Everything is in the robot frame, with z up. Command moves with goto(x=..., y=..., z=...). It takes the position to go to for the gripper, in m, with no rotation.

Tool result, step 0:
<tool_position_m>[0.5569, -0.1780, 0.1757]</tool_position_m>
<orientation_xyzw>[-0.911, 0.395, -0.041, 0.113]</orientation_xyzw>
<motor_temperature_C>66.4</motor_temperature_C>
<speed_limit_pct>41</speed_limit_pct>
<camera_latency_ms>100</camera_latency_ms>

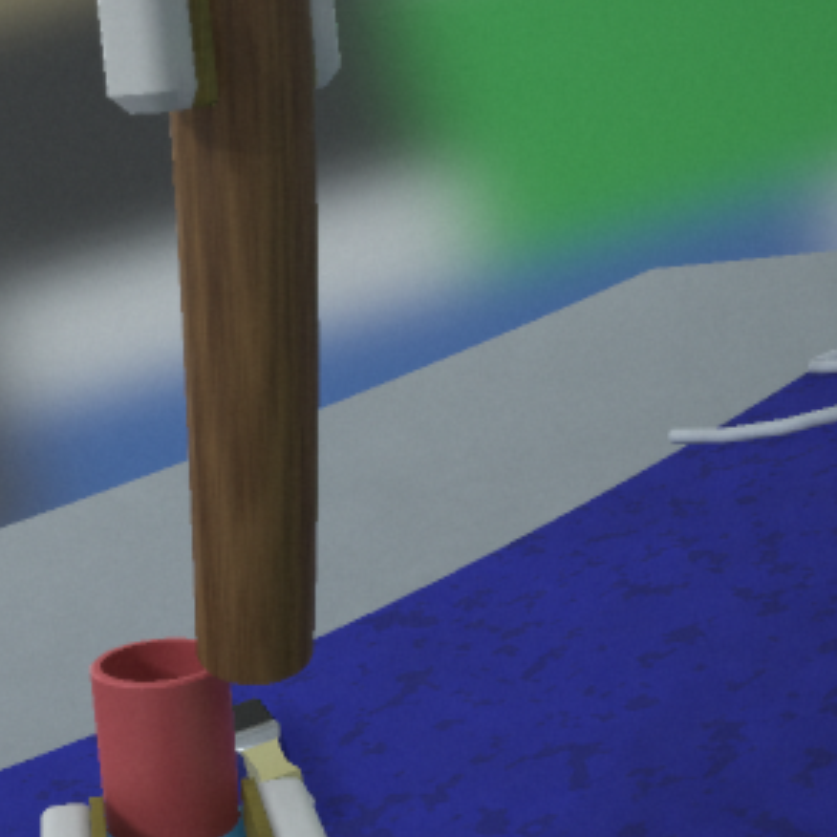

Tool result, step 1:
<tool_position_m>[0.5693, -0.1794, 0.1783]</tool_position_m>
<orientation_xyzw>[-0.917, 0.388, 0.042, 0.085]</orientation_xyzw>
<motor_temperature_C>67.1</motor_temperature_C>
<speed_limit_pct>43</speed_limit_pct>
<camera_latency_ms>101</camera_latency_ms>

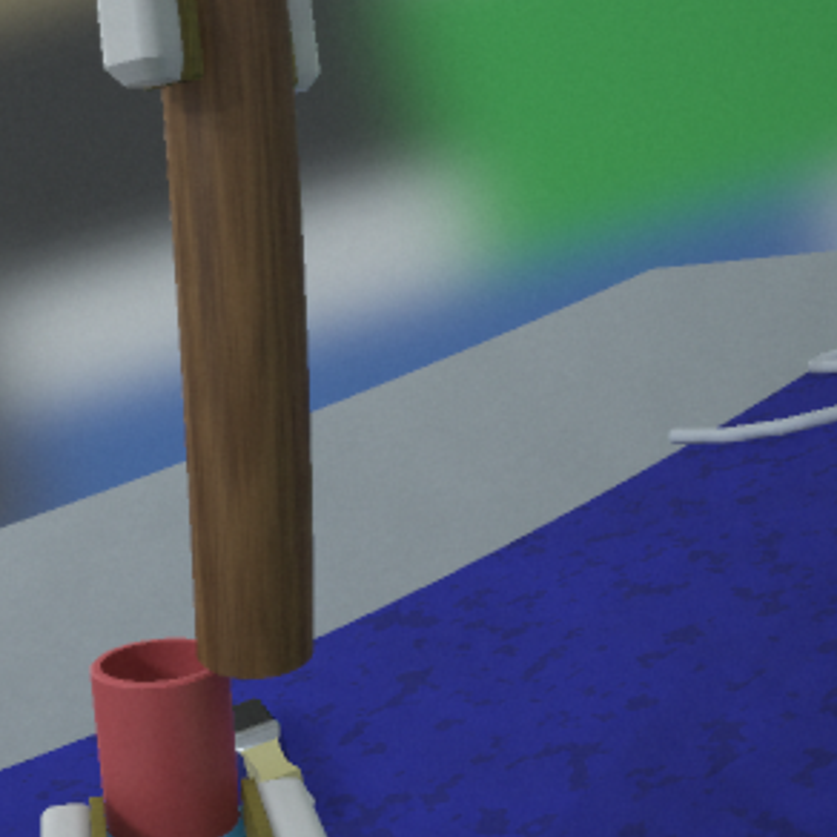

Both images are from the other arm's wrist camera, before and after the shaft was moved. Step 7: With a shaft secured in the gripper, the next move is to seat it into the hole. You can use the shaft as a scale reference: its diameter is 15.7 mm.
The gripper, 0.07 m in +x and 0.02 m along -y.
goto(x=0.6393, y=-0.1994, z=0.1783)
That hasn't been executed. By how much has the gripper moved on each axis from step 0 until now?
[0.0124, -0.0014, 0.0026]
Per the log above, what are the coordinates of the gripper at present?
[0.5693, -0.1794, 0.1783]
